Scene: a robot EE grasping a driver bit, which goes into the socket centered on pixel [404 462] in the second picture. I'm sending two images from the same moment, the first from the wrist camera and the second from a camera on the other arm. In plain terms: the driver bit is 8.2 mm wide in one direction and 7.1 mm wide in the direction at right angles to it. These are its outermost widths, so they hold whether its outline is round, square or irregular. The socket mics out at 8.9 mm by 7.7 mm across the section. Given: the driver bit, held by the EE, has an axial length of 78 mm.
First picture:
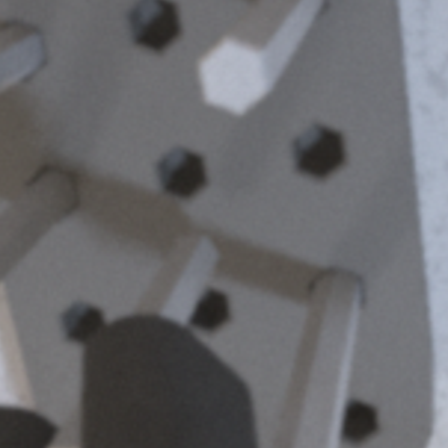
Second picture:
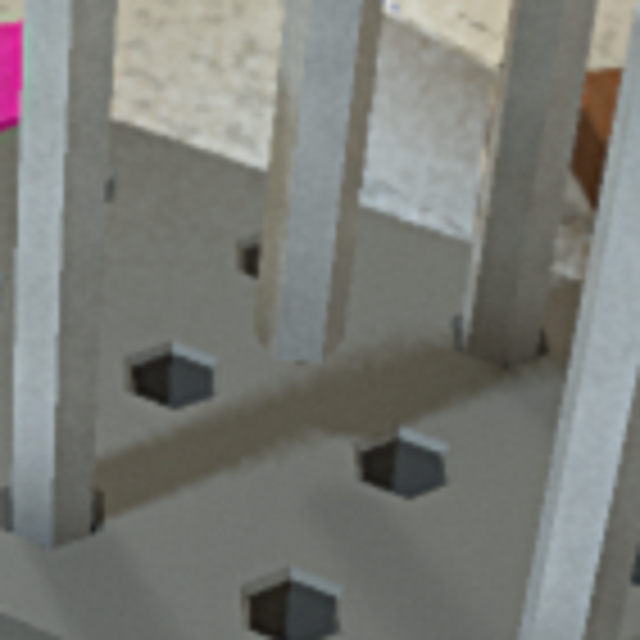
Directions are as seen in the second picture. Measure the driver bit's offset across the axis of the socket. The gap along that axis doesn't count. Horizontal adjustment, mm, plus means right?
11.0 mm
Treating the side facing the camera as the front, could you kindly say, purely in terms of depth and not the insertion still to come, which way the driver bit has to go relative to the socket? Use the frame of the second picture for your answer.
Toward the front
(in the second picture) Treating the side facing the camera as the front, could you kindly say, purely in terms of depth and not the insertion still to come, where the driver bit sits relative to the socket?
Behind it
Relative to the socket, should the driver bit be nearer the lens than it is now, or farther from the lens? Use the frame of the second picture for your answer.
Nearer
